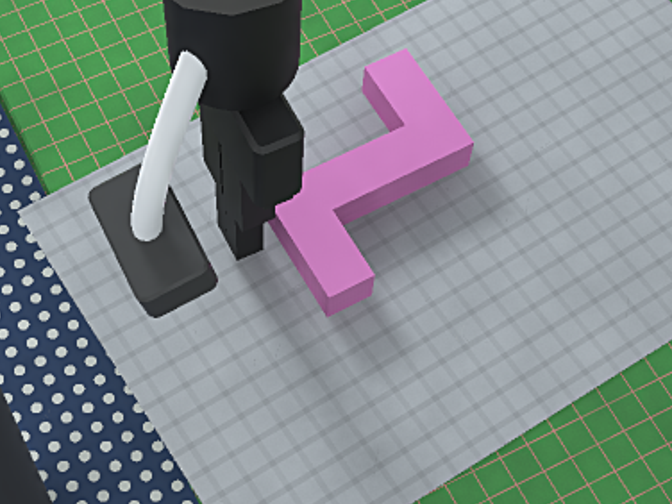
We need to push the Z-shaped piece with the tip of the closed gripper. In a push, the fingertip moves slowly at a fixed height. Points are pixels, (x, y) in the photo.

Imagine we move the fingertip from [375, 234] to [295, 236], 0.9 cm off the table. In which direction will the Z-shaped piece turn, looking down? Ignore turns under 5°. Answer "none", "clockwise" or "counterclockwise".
clockwise
